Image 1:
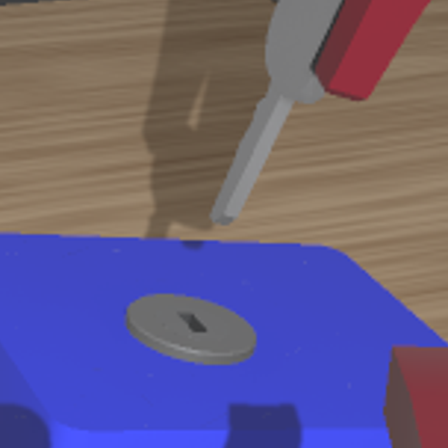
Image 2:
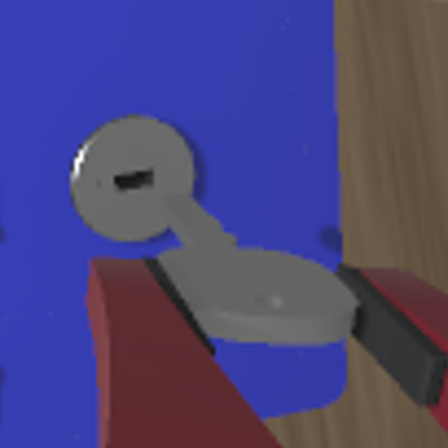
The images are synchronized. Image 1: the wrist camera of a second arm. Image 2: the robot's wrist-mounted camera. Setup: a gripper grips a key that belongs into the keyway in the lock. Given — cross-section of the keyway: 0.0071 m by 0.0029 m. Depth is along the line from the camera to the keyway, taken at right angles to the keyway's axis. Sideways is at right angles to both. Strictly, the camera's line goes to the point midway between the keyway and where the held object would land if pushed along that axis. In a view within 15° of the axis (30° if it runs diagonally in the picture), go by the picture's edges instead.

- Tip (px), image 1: (218, 221)
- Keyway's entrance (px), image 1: (192, 322)
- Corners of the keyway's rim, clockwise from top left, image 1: (176, 312), (191, 312), (209, 332), (193, 332)
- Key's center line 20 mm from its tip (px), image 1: (269, 115)
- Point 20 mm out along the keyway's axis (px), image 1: (220, 212)
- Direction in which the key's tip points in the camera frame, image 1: [-0.34, 0.79, 0.52]
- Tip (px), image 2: (177, 199)
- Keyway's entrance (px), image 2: (134, 180)
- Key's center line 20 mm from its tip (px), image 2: (213, 244)
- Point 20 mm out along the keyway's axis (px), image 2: (182, 201)
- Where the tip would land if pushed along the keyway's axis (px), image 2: (134, 180)
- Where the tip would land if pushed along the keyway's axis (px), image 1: (192, 322)

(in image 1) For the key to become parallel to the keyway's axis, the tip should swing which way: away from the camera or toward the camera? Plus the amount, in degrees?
5.0 degrees toward

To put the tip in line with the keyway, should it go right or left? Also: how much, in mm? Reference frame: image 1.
0.0 mm

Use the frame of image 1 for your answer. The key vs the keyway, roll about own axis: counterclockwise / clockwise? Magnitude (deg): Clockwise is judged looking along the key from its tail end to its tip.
Can't tell exactly from this view: probably between 22.0 degrees clockwise and 7.0 degrees counterclockwise. A closer look or another angle would help.

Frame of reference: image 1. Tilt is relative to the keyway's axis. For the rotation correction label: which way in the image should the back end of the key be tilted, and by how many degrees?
Left, 10.6°

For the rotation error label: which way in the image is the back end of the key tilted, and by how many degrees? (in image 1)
Right, 10.6°

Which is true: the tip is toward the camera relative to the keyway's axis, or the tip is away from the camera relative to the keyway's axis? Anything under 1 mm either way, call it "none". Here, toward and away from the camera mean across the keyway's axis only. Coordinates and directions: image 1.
none
